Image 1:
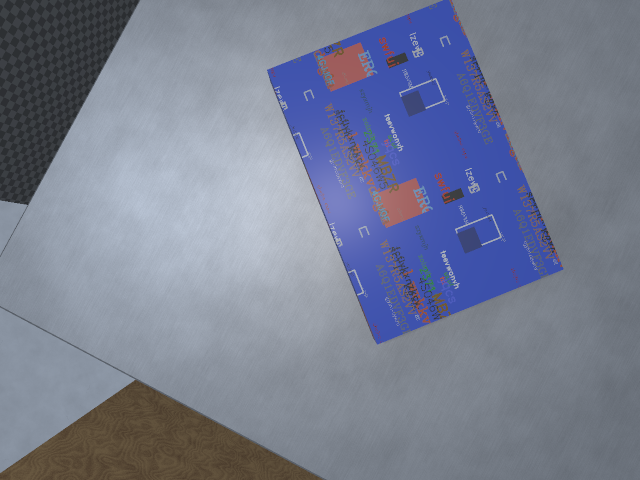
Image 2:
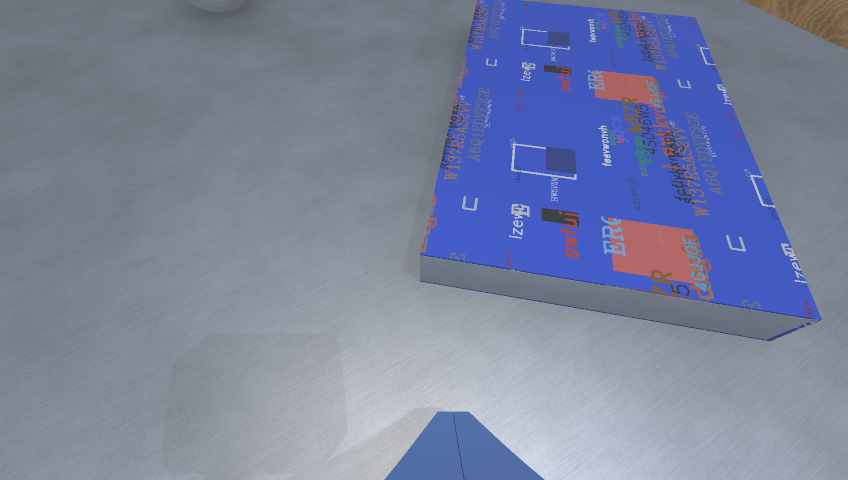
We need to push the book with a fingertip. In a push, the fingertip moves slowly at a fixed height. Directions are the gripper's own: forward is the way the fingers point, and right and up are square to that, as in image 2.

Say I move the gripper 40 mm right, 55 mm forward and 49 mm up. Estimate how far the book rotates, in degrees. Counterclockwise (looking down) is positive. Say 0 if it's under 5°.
0

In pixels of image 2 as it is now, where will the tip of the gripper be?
(538, 233)

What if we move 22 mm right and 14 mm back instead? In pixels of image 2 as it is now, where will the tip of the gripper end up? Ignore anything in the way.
(537, 466)

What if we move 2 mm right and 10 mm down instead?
(456, 454)
